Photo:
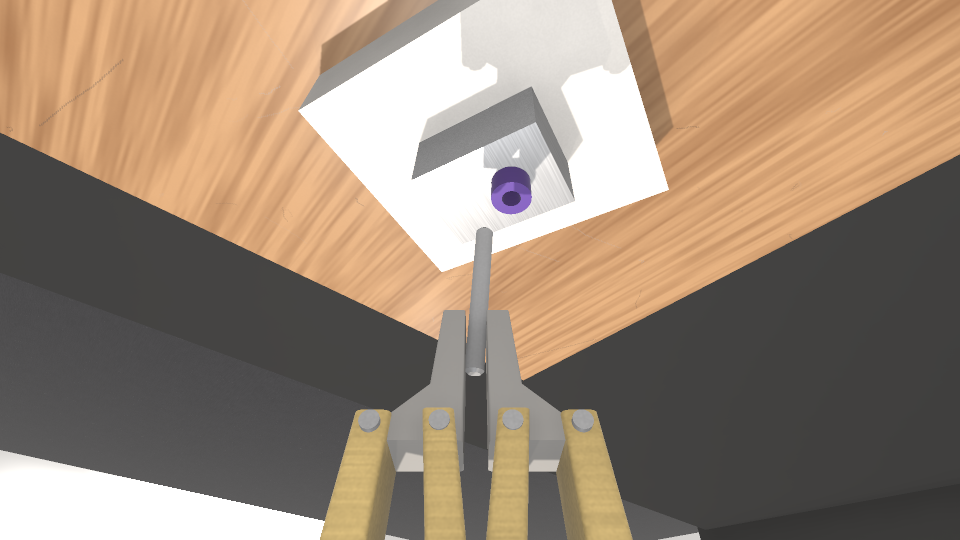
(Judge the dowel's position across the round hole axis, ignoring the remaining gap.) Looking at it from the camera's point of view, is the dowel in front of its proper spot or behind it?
behind

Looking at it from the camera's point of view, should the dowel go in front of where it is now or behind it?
front

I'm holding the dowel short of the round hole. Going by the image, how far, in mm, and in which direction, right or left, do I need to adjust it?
8.8 mm, right

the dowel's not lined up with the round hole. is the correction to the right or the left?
to the right

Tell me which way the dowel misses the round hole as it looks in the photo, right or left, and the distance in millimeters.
Left, 8.8 millimeters

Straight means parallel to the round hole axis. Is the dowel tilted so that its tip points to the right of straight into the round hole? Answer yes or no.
yes

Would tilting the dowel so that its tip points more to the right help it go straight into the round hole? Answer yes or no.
no

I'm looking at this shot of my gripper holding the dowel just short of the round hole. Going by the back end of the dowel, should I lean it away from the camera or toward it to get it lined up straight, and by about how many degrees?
Toward the camera, 12°

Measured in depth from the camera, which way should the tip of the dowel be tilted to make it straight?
Away from the camera

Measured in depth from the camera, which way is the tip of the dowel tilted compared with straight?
Toward the camera
